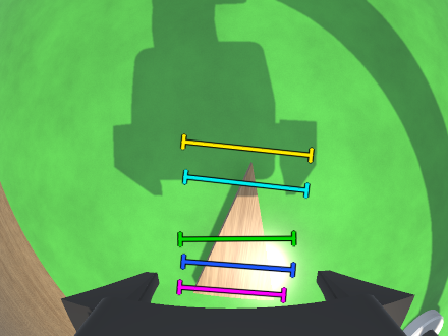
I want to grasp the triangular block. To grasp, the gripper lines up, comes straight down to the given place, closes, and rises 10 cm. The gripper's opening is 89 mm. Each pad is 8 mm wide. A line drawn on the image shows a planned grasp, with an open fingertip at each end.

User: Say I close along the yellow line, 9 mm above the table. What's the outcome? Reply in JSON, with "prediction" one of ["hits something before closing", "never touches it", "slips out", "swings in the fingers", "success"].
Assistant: {"prediction": "never touches it"}
